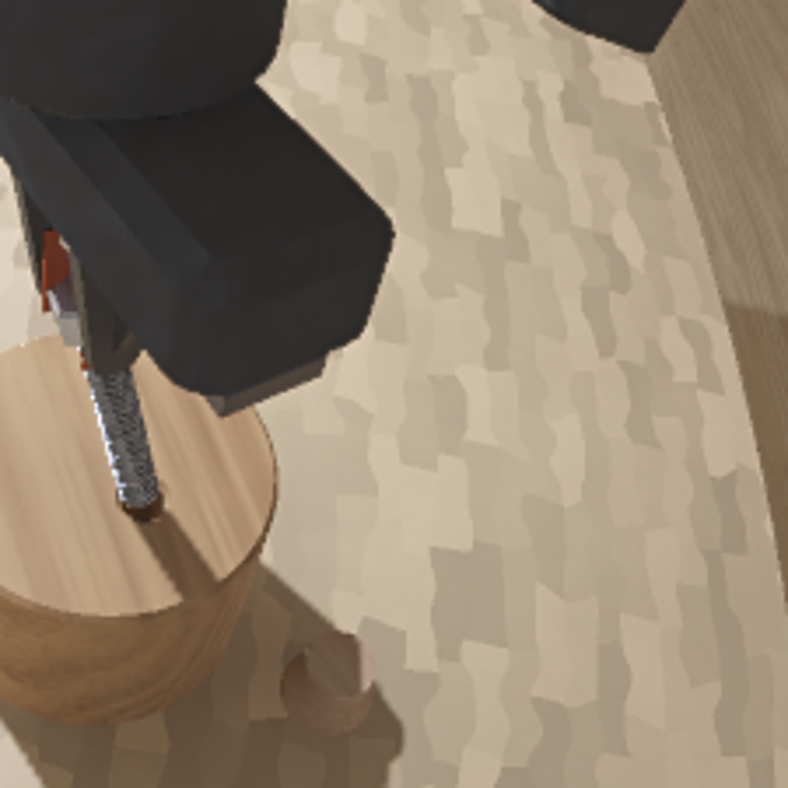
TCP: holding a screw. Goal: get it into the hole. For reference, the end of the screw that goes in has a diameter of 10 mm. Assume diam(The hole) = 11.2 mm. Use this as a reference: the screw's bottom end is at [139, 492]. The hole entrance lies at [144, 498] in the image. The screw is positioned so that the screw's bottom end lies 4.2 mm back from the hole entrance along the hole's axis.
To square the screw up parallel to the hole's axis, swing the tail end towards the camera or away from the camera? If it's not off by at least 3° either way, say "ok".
towards
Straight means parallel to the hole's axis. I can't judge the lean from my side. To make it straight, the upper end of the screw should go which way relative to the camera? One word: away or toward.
toward
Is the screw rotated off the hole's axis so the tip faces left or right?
right
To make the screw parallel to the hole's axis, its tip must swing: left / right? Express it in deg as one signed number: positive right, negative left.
-15
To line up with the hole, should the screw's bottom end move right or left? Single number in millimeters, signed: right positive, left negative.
1
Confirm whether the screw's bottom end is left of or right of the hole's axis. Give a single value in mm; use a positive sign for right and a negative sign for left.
-1
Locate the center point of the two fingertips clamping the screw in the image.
[86, 331]
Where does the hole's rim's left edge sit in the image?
[121, 495]
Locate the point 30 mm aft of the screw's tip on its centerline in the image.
[118, 406]
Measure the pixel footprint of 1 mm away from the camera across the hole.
3.4
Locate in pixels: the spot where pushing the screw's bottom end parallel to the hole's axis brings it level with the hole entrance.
[138, 501]
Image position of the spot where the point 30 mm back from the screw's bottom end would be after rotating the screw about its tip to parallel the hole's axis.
[151, 416]
